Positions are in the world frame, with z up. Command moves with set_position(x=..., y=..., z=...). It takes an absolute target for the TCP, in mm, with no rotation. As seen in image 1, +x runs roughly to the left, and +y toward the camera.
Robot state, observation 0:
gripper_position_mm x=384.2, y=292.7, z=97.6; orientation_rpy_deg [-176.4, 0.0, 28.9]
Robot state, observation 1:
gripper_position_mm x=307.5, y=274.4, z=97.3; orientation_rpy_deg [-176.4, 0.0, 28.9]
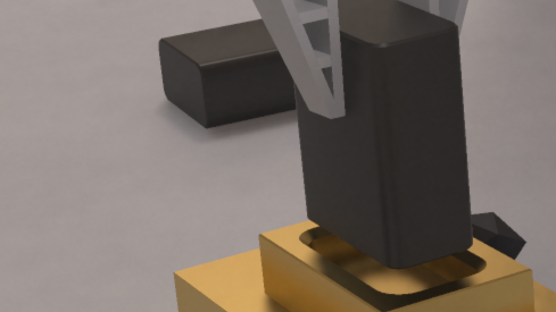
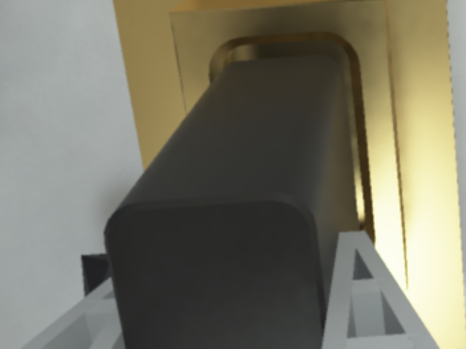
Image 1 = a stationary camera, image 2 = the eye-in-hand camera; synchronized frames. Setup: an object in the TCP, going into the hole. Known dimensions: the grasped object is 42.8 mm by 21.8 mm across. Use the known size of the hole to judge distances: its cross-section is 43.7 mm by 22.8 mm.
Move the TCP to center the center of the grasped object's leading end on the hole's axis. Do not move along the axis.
set_position(x=307.3, y=274.7, z=97.3)
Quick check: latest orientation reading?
[-176.4, 0.0, 28.9]
